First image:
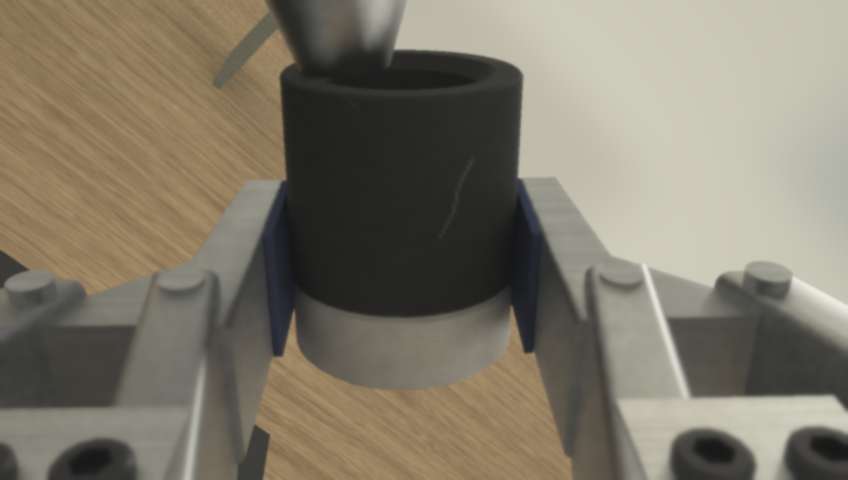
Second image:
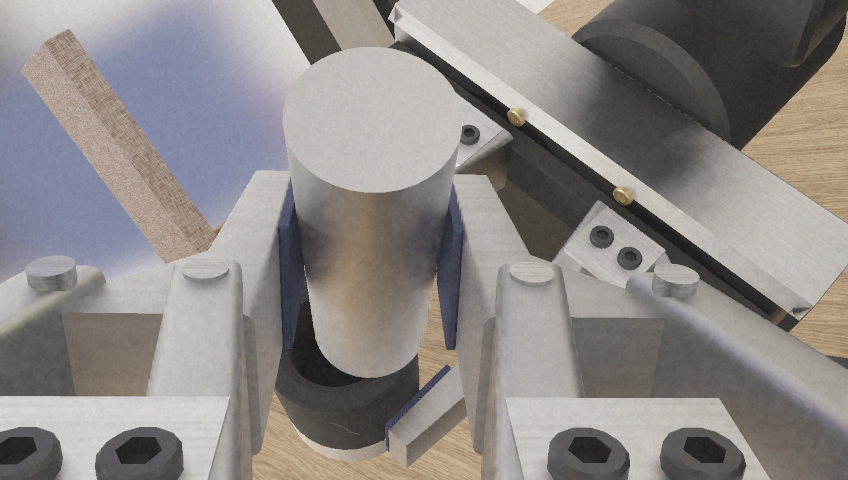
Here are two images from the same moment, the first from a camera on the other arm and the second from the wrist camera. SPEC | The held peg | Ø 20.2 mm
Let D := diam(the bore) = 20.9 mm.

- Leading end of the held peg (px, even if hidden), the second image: (369, 347)
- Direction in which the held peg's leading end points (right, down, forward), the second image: [-0.06, 0.47, 0.88]
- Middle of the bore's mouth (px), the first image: (401, 69)
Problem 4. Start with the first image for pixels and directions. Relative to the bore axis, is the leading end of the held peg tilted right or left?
Right
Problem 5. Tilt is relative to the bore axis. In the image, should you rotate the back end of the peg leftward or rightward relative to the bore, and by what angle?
Rightward, 4°
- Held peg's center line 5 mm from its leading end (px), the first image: (340, 26)
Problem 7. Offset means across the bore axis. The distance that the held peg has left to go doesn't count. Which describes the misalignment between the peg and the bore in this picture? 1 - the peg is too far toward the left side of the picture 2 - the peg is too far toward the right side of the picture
1
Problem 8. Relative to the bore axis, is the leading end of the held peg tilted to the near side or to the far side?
Far side
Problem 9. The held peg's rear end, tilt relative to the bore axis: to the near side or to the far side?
Near side
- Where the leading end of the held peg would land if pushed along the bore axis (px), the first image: (345, 73)
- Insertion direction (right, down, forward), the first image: [0.00, 0.92, 0.38]
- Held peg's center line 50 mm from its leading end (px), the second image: (371, 221)
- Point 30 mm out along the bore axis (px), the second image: (316, 263)
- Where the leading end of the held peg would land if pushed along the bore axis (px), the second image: (370, 349)
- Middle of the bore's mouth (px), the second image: (336, 332)
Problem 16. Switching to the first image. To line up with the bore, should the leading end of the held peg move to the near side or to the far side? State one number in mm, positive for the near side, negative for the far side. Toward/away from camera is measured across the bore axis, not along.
-2.0
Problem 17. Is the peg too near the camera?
Yes
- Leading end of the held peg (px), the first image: (345, 66)
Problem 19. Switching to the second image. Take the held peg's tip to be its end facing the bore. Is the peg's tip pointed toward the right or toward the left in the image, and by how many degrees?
Toward the left, 4°
